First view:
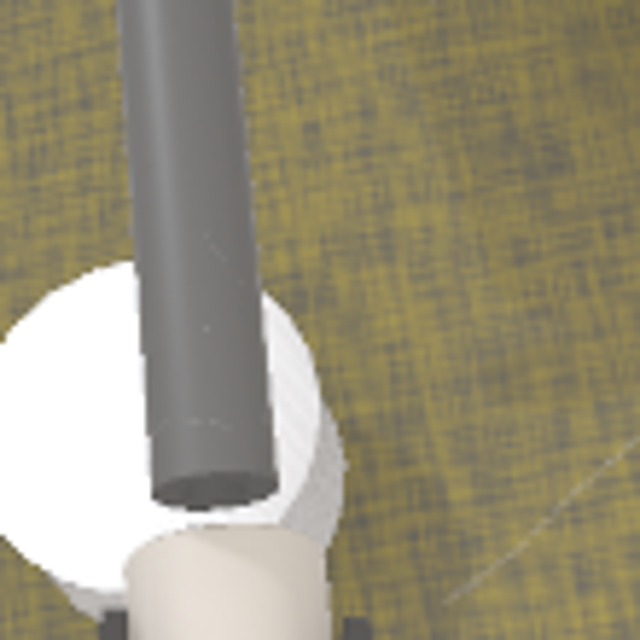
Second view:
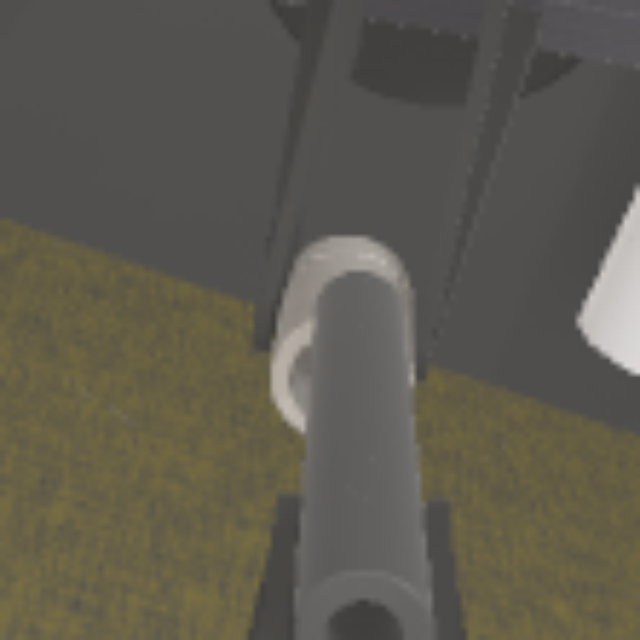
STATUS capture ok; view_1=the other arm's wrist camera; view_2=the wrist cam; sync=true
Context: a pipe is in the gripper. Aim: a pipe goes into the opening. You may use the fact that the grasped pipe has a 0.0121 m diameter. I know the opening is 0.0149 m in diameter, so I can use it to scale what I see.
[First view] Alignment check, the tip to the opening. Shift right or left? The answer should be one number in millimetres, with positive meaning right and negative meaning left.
0.3
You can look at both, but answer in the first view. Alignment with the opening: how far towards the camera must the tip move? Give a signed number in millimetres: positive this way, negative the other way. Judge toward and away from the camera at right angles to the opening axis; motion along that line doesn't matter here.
-11.6
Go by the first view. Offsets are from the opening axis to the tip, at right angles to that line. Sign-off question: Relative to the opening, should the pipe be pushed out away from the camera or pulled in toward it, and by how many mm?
Out away from the camera, 11.6 mm
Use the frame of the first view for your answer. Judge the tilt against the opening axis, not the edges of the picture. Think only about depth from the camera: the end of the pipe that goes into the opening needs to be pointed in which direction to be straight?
Toward the camera
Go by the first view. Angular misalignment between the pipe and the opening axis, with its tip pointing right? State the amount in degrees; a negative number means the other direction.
0
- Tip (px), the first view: (215,491)
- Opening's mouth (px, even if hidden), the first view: (223,559)
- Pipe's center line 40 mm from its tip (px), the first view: (184,109)
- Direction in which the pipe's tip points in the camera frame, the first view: [0.08, 0.97, -0.24]
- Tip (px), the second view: (358,314)
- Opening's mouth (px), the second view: (341,381)
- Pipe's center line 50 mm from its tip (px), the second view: (360,454)
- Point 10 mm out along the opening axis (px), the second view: (339,414)
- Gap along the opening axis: 2.4 mm
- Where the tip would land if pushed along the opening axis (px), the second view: (359,307)
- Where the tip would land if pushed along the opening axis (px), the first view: (217,515)
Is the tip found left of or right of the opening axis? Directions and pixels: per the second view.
Right
